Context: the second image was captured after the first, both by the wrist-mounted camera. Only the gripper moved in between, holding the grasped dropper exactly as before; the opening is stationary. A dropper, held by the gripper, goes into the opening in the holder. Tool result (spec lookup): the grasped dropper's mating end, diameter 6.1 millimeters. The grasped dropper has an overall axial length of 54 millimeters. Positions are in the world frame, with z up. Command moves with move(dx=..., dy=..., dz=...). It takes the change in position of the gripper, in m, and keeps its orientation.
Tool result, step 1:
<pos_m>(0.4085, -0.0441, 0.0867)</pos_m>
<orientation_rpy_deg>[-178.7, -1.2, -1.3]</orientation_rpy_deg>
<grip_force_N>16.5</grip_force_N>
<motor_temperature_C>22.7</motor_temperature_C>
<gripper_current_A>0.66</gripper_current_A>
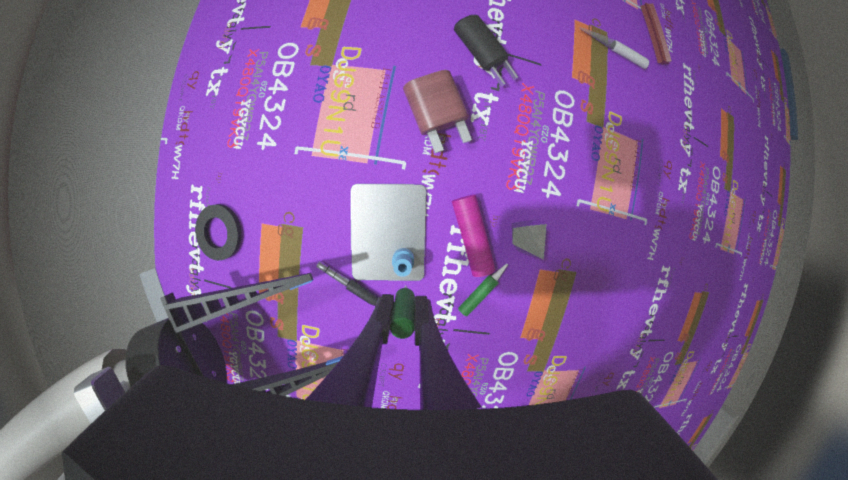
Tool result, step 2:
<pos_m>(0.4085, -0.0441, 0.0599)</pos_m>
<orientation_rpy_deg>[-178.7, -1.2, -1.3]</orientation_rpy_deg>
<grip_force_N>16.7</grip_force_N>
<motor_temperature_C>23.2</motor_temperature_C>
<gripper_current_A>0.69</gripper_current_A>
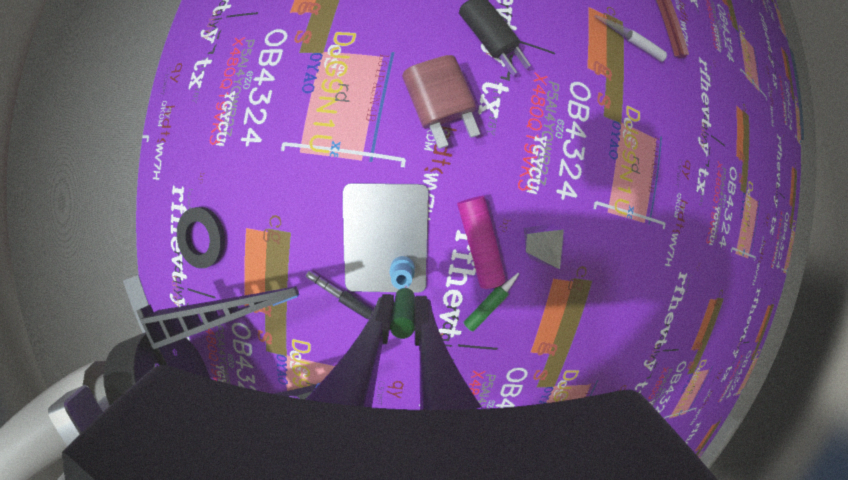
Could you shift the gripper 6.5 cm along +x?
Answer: move(dx=0.0650, dy=0.0000, dz=0.0000)
